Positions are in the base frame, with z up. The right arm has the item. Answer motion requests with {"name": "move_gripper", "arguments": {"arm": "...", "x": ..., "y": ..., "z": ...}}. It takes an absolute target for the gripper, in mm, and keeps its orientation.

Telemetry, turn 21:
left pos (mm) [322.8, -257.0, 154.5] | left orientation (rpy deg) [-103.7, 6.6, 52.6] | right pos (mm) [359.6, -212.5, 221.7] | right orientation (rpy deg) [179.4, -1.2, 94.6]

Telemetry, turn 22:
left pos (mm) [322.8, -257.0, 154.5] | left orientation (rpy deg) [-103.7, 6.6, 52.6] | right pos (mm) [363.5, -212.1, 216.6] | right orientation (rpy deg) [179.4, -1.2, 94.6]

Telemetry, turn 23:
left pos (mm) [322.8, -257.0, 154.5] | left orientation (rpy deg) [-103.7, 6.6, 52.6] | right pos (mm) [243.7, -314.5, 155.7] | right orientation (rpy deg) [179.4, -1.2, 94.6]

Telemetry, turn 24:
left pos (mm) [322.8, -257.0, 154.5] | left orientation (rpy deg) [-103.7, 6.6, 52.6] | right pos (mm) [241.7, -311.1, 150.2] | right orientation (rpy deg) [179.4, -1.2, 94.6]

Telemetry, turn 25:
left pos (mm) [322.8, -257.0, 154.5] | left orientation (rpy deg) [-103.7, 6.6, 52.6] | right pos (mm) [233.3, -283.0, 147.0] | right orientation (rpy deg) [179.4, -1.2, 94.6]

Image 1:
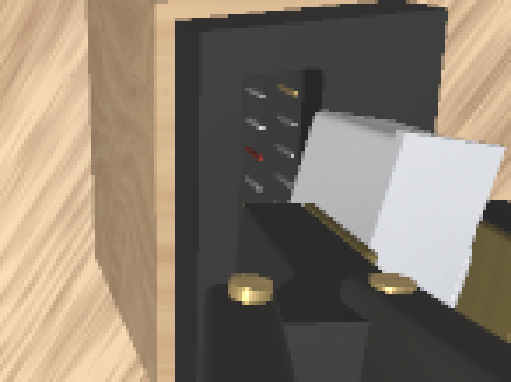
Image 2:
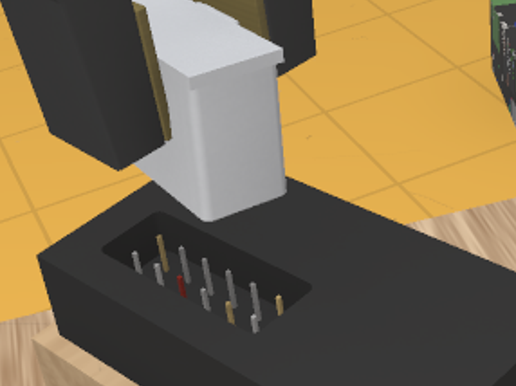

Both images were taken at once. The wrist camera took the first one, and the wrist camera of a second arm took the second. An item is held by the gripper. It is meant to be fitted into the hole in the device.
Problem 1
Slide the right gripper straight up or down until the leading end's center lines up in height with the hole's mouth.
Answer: {"name": "move_gripper", "arguments": {"arm": "right", "x": 233.3, "y": -283.0, "z": 123.6}}
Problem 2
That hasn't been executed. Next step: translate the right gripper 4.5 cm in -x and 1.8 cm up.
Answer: {"name": "move_gripper", "arguments": {"arm": "right", "x": 188.3, "y": -283.0, "z": 165.0}}
